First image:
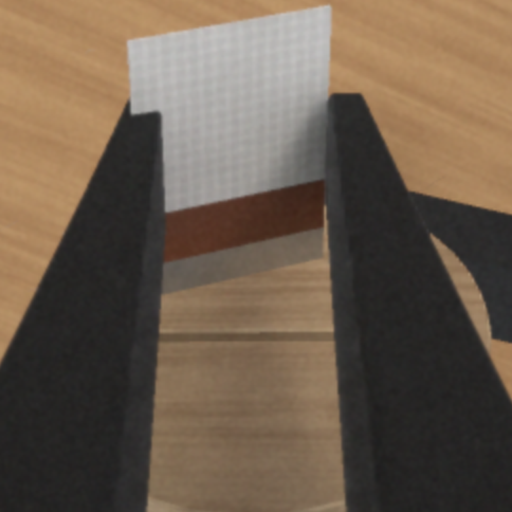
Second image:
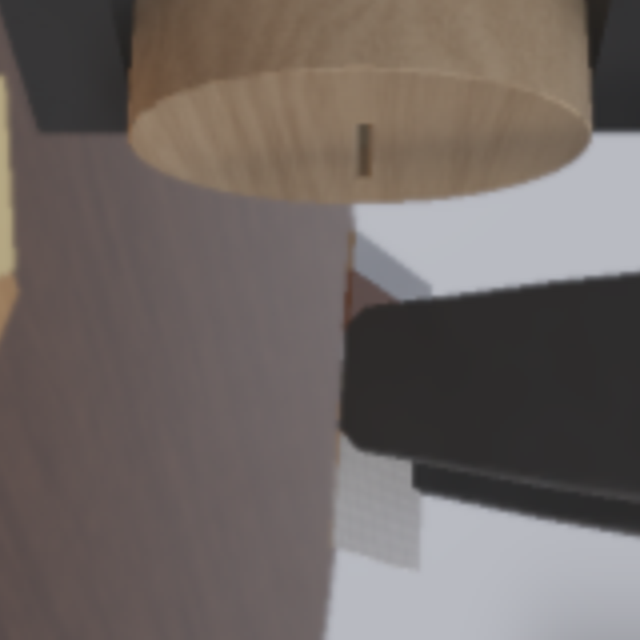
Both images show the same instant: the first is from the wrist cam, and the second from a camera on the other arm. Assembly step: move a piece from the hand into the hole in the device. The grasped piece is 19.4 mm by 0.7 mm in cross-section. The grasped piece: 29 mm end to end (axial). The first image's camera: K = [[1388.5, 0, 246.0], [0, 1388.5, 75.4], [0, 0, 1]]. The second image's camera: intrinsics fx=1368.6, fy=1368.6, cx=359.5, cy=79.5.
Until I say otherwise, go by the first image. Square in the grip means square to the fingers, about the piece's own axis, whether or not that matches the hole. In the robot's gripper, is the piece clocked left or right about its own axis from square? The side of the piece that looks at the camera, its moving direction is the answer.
Right
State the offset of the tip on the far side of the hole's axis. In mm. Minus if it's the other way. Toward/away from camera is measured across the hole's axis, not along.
-3.0
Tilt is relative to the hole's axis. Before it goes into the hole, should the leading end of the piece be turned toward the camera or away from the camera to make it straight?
away
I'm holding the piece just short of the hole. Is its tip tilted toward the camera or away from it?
Toward the camera.
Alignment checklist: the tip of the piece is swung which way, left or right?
left
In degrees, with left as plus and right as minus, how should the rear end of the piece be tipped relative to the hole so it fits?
+6.1°
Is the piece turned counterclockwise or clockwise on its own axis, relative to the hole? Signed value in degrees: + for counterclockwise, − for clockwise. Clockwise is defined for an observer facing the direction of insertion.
25.3
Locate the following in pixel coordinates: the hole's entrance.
(244, 335)
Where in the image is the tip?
(233, 276)
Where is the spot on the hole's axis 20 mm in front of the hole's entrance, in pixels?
(223, 192)
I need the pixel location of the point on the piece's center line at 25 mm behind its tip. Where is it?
(231, 65)
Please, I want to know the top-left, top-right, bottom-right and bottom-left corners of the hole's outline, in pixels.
(154, 330), (337, 330), (336, 339), (152, 339)
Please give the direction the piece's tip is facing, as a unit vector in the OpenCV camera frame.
[0.00, 0.85, 0.52]
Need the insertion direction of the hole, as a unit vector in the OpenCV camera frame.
[0.10, 0.82, 0.56]
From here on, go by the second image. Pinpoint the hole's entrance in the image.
(363, 154)
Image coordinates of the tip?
(392, 259)
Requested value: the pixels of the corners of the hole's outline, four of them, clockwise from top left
(357, 125), (371, 125), (369, 179), (357, 179)
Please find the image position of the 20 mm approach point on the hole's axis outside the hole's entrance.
(364, 343)
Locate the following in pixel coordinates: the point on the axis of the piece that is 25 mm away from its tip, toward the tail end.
(379, 510)
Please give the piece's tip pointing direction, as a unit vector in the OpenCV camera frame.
[0.06, -0.91, 0.42]
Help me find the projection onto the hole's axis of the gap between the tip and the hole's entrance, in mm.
11.4 mm
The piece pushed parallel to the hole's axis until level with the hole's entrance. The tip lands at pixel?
(392, 153)
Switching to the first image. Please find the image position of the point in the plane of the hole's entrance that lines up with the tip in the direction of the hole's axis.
(244, 355)
